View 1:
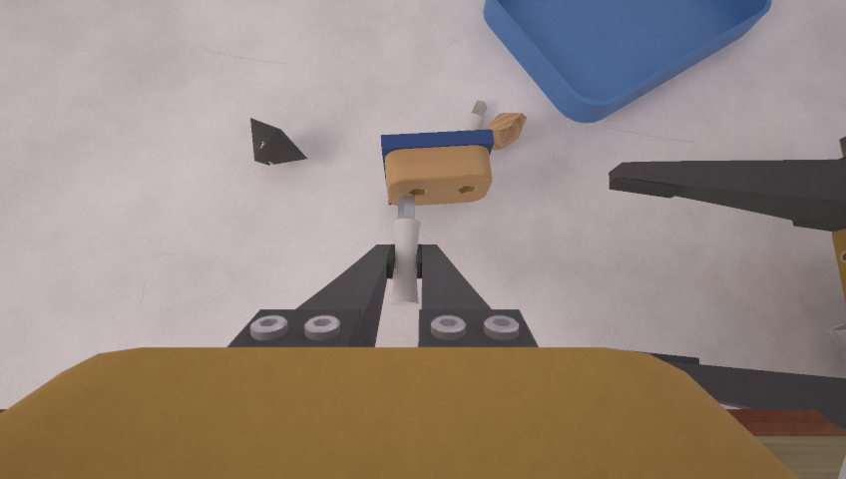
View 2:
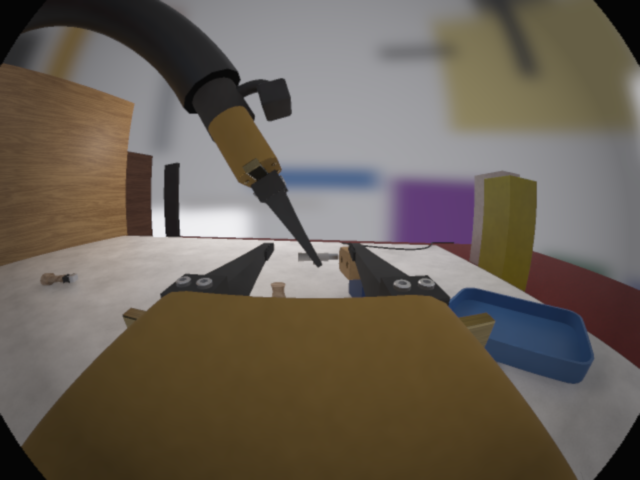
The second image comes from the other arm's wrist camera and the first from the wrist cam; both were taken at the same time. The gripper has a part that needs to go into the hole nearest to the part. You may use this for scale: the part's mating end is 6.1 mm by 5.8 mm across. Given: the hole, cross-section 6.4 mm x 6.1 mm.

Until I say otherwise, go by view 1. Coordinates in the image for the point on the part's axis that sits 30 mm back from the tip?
(405, 283)

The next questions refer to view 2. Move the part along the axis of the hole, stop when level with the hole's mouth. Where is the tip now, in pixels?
(340, 256)

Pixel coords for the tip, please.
(338, 256)

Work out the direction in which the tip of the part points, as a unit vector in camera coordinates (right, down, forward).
[1.00, 0.00, 0.08]

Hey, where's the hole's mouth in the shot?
(341, 259)

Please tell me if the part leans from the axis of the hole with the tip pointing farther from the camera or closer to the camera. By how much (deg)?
Closer, 5°

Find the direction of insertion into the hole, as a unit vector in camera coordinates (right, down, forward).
[0.99, -0.02, 0.17]

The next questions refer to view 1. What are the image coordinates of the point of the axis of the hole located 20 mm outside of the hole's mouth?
(422, 247)

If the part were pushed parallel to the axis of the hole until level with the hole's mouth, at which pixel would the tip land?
(407, 191)

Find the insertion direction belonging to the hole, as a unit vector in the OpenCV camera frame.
[-0.08, -0.95, 0.29]

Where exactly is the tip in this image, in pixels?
(407, 198)

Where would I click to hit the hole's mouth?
(417, 192)

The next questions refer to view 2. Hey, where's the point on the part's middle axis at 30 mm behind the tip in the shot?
(305, 257)

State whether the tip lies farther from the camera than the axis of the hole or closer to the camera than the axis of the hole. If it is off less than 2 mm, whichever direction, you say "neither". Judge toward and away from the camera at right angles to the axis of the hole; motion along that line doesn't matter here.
Farther

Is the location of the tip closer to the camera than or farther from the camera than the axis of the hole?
Farther

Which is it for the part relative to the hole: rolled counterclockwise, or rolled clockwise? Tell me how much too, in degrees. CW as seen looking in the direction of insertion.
Unclear from this view: probably between 19° clockwise and 12° counterclockwise. I'd look again from closer, or from another side.

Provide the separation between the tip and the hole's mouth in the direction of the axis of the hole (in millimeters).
2.6 mm
